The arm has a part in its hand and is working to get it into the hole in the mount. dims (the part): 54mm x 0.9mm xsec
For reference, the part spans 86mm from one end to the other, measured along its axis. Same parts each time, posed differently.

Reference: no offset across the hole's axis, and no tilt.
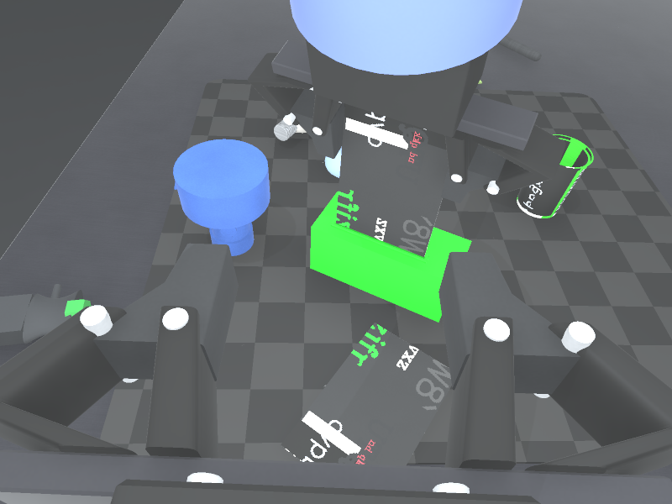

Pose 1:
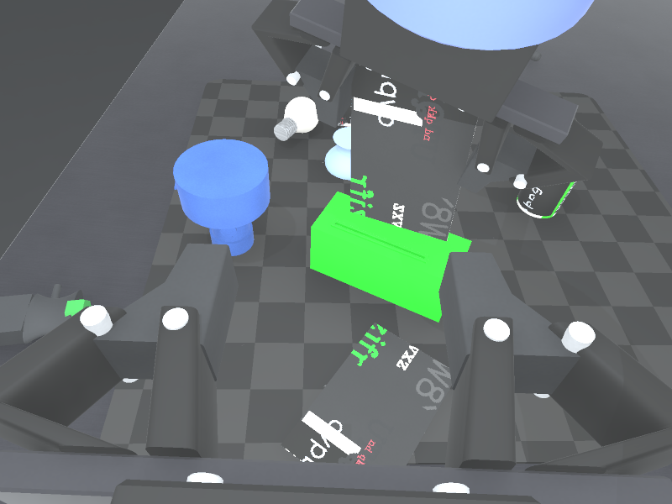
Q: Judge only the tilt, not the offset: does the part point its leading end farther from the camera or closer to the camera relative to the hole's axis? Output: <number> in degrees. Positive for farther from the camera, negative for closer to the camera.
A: 1.8

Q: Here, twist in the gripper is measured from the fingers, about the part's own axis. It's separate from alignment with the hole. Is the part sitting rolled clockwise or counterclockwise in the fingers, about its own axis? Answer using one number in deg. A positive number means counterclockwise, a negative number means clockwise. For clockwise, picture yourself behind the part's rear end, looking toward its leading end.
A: 0.4

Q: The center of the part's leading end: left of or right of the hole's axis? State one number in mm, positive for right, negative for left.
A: 8.2
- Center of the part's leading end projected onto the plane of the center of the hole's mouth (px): (392, 246)

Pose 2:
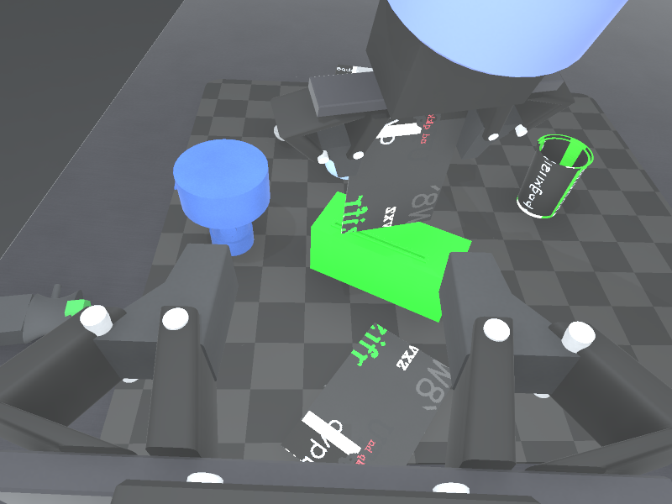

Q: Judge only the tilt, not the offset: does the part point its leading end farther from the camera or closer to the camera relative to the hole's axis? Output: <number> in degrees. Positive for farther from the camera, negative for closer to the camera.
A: 1.6

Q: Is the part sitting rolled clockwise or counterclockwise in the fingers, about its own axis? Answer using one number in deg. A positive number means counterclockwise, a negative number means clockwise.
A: -1.5

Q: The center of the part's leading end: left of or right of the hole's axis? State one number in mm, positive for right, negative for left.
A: 2.8
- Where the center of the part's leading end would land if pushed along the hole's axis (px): (385, 229)
